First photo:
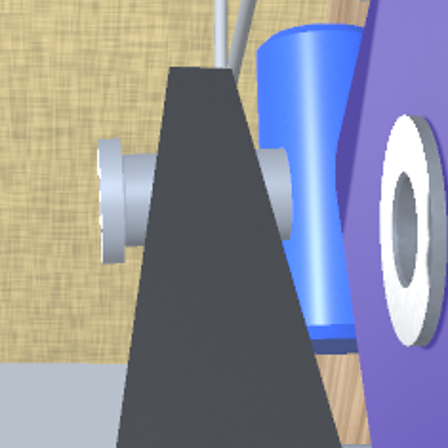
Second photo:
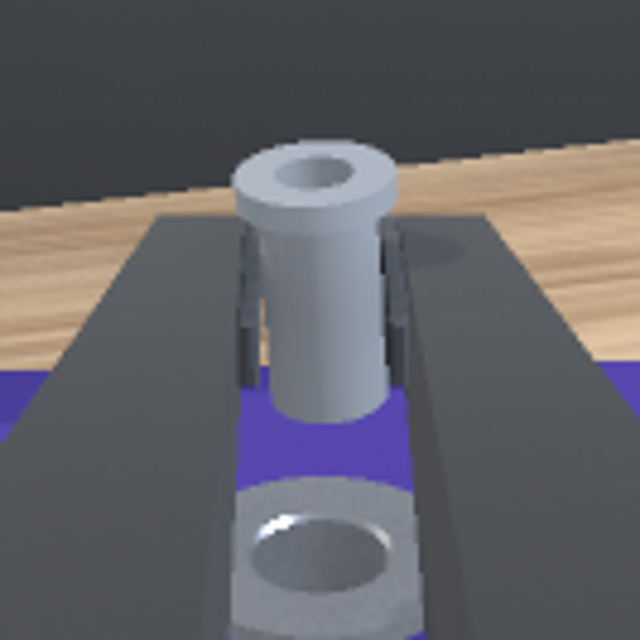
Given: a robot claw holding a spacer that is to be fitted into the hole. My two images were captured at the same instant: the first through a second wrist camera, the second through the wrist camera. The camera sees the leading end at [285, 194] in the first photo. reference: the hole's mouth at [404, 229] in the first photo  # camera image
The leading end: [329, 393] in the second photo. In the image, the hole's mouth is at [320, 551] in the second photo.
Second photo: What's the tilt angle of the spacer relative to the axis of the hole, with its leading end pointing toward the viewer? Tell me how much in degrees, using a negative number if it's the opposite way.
-1.7
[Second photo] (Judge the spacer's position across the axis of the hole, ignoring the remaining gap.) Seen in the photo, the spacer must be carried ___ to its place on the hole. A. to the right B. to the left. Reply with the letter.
B
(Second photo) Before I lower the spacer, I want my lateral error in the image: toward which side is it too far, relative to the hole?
The right.
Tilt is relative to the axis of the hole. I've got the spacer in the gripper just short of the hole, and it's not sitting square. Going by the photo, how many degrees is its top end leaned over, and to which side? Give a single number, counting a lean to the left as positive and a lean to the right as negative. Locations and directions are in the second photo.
2.7°
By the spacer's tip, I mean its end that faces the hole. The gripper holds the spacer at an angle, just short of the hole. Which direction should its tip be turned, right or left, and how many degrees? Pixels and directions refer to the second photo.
Left, 2.7 degrees
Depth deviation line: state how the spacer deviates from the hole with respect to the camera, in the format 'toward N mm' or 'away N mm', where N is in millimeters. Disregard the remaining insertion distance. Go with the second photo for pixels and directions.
away 3.2 mm
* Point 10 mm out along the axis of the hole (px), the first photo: [294, 228]
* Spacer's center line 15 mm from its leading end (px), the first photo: [122, 200]
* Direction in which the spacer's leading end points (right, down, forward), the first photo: [1.00, -0.04, 0.02]
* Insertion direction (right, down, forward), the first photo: [1.00, 0.02, 0.03]
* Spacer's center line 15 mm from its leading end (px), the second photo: [316, 199]
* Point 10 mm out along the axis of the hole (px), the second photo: [317, 423]
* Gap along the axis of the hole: 10.6 mm
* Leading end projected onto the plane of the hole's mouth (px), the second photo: [331, 527]
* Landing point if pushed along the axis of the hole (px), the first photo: [400, 195]
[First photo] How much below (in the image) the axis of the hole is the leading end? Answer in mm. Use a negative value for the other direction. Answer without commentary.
-3.1
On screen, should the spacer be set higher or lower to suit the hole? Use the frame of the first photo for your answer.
lower
